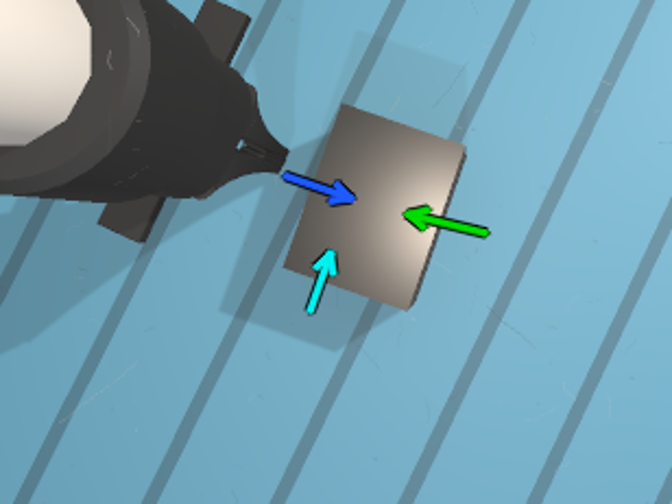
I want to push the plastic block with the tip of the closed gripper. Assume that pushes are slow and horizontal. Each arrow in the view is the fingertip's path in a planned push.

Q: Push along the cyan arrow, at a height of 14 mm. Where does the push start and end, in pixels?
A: From (310, 310) to (330, 253)

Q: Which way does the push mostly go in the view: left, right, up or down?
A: up

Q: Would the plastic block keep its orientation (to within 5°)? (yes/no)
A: no
